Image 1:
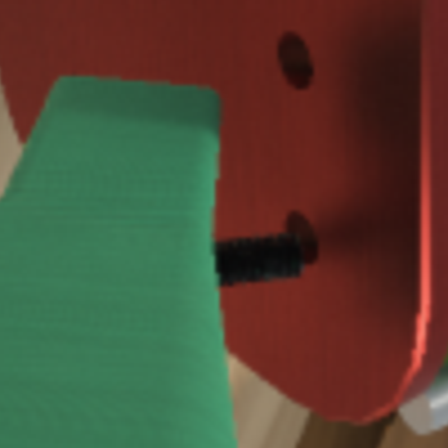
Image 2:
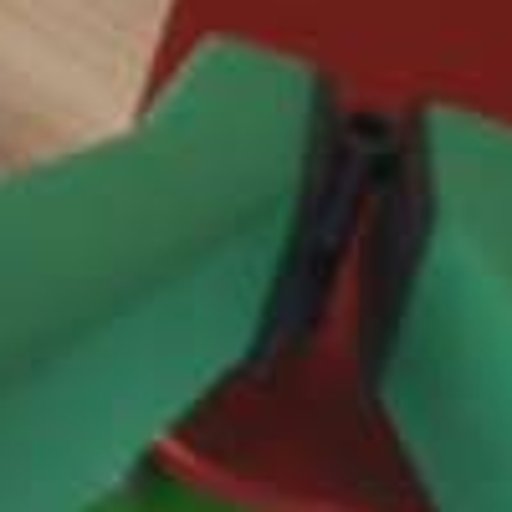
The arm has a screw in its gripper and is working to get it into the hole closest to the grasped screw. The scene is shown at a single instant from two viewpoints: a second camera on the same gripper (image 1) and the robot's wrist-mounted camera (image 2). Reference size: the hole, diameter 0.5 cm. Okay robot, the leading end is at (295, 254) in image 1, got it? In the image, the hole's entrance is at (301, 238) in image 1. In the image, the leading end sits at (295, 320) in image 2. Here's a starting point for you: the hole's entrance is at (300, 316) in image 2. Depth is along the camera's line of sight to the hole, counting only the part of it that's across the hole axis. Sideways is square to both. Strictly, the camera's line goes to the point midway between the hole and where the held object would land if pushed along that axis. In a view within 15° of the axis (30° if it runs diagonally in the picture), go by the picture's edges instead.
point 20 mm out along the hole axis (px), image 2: (325, 165)
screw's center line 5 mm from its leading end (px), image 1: (240, 261)
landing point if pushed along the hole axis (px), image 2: (293, 332)
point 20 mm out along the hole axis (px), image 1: (92, 309)
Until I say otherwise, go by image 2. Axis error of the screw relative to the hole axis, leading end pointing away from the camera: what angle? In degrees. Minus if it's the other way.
-10
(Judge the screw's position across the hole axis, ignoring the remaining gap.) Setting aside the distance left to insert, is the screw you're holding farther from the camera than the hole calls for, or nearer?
Nearer
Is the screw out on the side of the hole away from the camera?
No
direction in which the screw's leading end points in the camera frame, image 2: [-0.27, 0.79, 0.55]
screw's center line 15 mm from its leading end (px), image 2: (345, 189)
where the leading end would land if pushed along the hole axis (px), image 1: (313, 248)
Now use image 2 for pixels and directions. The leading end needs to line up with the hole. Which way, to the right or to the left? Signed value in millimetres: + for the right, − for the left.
0.3
